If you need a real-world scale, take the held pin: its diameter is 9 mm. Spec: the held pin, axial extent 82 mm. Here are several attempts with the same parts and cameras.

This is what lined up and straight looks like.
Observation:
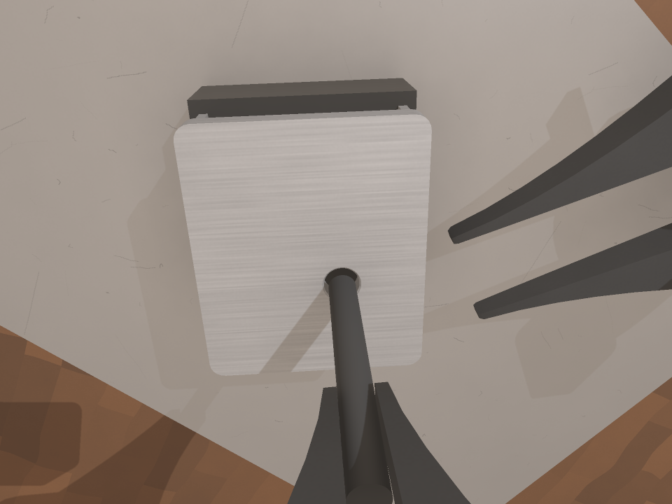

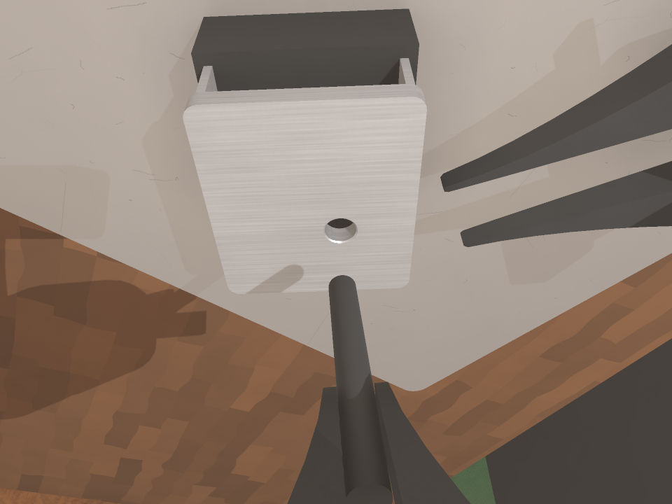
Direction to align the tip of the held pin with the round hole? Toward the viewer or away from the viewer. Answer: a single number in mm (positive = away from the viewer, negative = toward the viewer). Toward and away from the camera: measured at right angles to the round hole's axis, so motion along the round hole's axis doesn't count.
4.2
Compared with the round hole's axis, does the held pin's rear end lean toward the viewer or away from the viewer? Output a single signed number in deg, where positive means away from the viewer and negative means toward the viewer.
-20.2
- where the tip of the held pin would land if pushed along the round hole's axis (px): (339, 222)
